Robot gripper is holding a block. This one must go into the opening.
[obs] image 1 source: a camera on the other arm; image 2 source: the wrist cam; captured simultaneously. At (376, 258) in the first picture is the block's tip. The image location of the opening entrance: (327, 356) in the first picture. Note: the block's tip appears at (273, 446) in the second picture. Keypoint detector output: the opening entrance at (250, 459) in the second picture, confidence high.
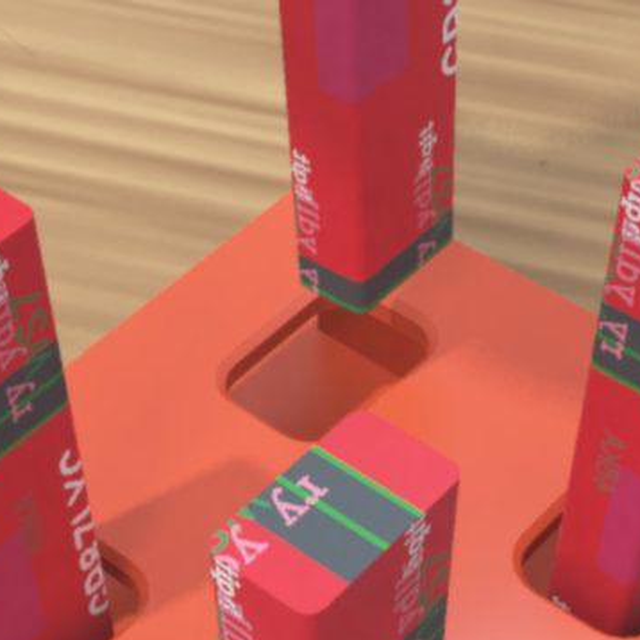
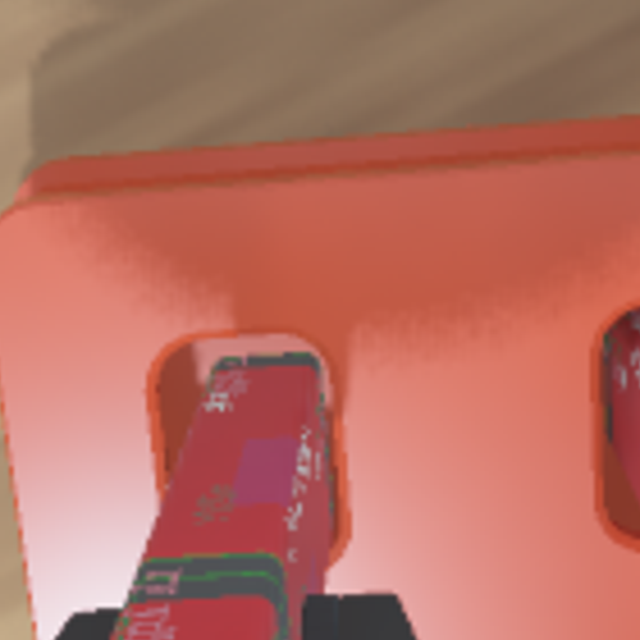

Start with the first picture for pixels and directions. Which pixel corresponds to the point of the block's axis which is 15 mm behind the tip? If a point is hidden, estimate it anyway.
(373, 135)
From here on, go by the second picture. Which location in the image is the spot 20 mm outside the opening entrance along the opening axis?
(244, 531)
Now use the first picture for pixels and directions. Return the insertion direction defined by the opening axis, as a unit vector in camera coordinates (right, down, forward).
[0.02, 0.58, 0.82]
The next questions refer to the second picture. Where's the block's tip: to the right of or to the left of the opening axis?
right
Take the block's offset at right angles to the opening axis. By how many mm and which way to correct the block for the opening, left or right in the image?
2 mm left
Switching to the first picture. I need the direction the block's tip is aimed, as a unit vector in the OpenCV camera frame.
[0.06, 0.60, 0.79]
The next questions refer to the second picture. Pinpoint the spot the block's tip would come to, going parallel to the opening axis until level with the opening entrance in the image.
(275, 406)
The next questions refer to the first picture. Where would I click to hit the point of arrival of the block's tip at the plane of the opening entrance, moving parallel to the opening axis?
(374, 344)
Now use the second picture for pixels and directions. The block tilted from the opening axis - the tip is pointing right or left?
right
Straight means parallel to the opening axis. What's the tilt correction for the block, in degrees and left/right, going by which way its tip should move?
3° left
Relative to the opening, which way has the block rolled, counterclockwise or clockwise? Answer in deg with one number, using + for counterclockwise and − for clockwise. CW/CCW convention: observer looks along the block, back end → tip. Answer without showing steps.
0
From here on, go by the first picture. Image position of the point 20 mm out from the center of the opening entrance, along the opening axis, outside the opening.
(327, 212)
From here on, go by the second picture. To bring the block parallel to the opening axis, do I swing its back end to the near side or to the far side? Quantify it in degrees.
0°
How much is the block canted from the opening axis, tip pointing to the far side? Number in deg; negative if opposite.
0
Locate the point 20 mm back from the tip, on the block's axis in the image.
(255, 523)
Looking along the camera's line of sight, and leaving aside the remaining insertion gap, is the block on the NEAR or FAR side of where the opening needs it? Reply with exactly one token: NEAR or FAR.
NEAR
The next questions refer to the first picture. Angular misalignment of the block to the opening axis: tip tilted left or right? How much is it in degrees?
2° right
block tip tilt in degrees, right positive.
2
